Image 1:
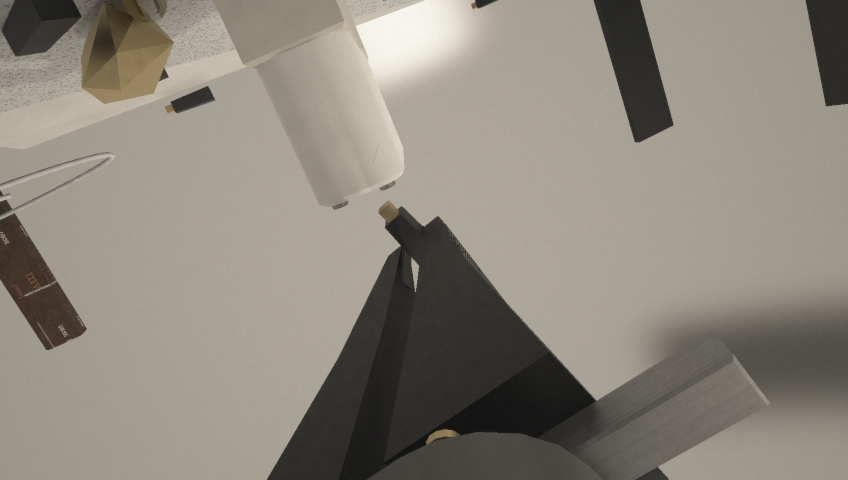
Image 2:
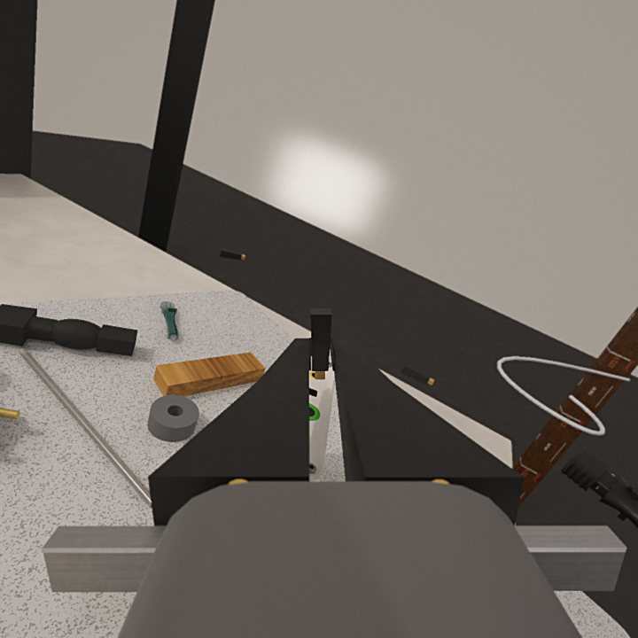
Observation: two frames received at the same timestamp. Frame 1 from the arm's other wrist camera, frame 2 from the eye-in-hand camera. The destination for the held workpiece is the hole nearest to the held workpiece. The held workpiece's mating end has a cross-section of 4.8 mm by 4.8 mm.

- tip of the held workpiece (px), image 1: (383, 206)
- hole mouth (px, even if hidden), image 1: (370, 171)
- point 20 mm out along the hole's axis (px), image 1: (393, 224)
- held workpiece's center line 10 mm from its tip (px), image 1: (403, 226)
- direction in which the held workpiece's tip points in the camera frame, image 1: [-0.66, -0.68, -0.33]
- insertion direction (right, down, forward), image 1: [-0.38, -0.89, -0.25]
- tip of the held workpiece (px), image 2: (319, 377)
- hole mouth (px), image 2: (311, 392)
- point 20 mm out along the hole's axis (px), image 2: (325, 359)
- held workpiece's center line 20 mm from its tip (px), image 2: (320, 337)
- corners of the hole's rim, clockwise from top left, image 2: (307, 387), (317, 390), (316, 397), (305, 393)
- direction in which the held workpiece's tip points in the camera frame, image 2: [-0.01, 0.96, 0.29]
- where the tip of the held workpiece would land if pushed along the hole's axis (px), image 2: (311, 397)
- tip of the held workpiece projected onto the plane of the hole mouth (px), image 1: (369, 173)
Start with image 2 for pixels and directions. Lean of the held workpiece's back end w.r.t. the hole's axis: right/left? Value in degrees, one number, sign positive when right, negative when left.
-20
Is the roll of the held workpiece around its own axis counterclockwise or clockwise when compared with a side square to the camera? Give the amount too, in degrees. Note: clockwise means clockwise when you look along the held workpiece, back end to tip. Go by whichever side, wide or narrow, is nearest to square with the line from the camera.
Can't tell exactly from this view: somewhere between 21° clockwise and 21° counterclockwise. I'd look again from closer, or from another side.
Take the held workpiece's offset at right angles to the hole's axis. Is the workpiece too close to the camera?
Yes.
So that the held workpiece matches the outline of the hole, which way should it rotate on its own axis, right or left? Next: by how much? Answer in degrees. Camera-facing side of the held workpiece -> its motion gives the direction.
Can't tell exactly from this view: probably between 15° left and 27° right. A closer look or another angle would help.
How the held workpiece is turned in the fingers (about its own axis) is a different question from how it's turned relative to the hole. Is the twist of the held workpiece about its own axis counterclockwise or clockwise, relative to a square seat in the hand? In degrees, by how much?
Hard to tell from this view: probably between 28° clockwise and 14° counterclockwise. I'd look again from closer, or from another side.
